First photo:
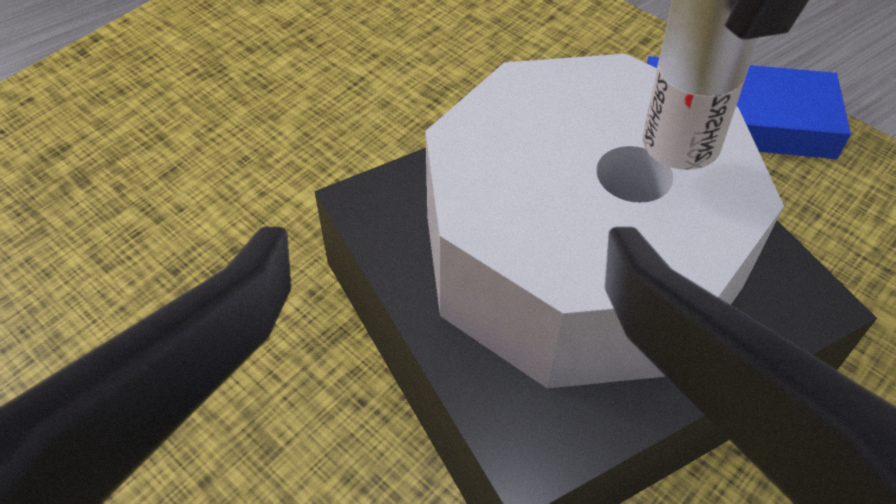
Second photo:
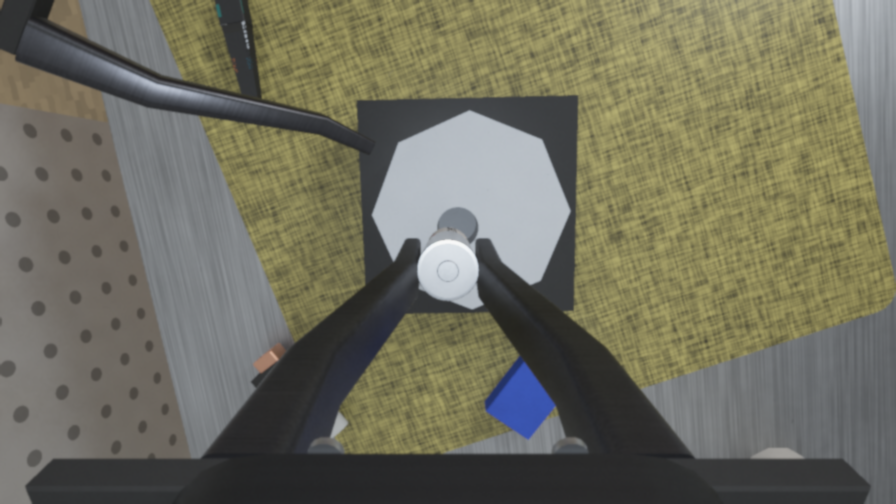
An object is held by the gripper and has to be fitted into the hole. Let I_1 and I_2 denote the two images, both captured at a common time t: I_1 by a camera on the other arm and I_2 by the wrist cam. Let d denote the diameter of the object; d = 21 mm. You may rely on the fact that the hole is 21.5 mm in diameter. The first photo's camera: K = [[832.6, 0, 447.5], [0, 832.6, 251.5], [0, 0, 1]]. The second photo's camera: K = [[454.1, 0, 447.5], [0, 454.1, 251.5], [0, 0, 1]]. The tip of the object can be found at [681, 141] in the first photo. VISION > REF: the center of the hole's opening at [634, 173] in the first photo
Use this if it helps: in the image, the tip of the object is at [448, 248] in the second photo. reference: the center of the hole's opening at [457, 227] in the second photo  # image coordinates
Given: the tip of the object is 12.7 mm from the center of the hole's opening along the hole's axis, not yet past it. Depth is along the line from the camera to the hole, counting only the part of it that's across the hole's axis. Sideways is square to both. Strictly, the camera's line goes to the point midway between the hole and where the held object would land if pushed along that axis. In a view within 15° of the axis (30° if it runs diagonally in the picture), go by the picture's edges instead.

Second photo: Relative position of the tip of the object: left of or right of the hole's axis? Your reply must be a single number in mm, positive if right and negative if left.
-4.9
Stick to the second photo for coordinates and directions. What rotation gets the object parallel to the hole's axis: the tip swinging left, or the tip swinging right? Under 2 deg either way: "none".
none
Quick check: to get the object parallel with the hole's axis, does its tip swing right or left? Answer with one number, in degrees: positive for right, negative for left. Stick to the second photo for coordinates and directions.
1
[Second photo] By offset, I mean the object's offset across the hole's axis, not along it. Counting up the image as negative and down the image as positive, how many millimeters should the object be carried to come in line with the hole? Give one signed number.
-9.0 mm
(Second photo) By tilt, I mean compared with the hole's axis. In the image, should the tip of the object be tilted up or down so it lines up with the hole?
up
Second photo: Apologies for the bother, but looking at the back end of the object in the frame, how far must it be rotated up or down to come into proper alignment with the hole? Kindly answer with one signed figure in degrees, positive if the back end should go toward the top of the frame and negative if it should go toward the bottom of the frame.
-2°
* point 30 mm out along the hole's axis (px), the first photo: [656, 92]
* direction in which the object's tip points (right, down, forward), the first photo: [0.03, 0.60, 0.80]
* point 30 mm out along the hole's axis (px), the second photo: [458, 234]
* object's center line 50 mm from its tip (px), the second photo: [448, 262]
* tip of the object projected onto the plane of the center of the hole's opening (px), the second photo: [448, 245]
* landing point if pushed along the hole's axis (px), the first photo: [671, 174]
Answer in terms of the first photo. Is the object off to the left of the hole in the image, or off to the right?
It's off to the right.
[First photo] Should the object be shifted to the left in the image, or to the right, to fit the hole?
It should be shifted to the left.
